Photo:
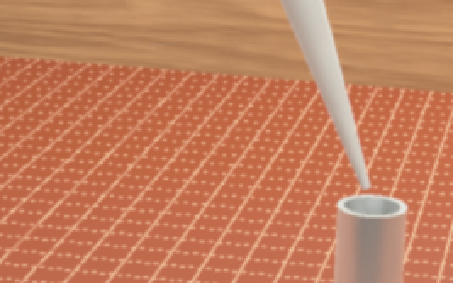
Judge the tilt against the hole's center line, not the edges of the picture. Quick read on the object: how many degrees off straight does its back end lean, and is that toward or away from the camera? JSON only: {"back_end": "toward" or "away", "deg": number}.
{"back_end": "away", "deg": 12}
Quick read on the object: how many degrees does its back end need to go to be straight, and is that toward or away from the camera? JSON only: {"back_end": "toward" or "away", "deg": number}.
{"back_end": "toward", "deg": 12}
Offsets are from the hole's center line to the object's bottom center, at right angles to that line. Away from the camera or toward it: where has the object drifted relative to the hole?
Toward it
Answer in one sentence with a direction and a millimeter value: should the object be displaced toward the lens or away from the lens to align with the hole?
It should be displaced 4 mm away from the lens.
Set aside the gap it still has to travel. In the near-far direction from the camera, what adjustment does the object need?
Move it farther from the camera.
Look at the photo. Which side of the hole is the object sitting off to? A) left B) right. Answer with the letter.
A
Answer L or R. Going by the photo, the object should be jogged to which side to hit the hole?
R
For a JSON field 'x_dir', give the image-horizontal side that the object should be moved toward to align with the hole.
right
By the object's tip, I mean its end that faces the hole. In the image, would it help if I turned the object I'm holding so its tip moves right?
No
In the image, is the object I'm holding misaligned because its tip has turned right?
Yes
